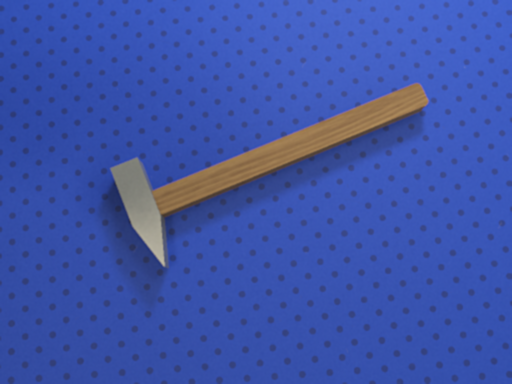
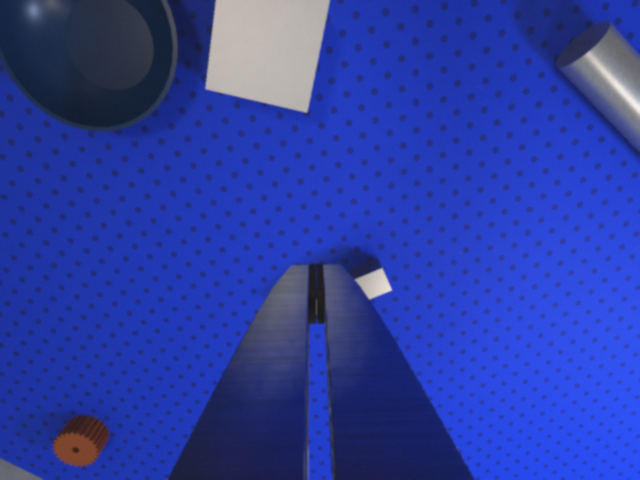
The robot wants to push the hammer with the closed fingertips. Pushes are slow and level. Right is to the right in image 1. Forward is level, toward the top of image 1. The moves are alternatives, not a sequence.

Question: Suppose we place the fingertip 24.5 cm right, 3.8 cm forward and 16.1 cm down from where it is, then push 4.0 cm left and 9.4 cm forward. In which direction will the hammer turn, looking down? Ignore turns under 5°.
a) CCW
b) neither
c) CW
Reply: a

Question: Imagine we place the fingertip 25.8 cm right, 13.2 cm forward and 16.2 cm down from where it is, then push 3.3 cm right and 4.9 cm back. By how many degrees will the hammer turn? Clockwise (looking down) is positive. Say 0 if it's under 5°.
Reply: 13

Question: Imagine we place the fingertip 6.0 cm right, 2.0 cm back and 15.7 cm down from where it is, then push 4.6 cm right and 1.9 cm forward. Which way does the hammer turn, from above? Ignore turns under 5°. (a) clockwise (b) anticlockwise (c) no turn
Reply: b

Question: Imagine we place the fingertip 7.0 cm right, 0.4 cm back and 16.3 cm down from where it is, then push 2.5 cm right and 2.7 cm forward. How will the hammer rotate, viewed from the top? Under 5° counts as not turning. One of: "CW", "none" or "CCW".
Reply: none

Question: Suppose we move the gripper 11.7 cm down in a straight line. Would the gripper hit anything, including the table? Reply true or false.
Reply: false
